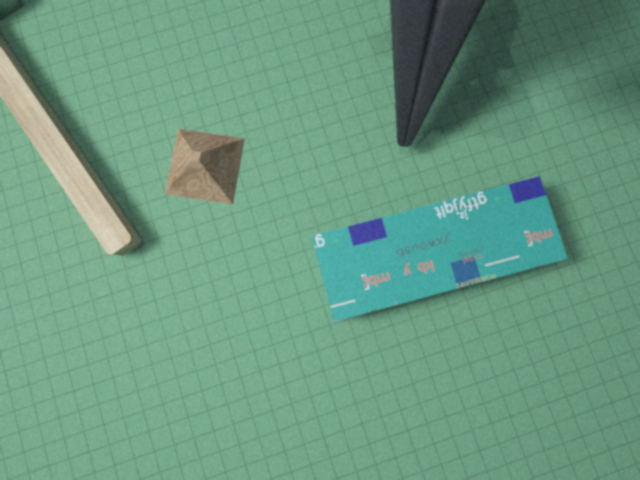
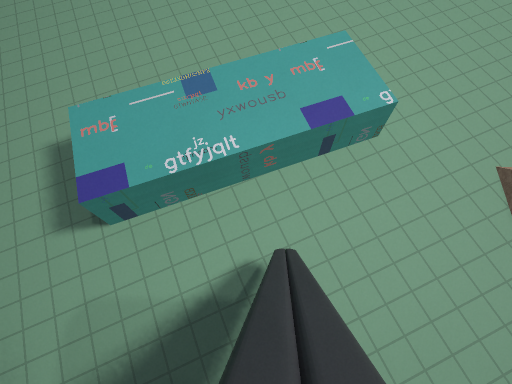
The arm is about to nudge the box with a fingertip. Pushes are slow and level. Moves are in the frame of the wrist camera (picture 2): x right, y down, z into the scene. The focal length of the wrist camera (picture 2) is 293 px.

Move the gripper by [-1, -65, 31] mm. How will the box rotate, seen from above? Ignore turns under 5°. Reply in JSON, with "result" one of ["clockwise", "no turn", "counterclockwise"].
{"result": "counterclockwise"}

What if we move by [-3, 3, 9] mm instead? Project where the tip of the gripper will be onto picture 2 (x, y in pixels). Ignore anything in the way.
[277, 255]

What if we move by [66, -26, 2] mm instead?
[428, 195]

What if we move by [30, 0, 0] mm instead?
[351, 252]
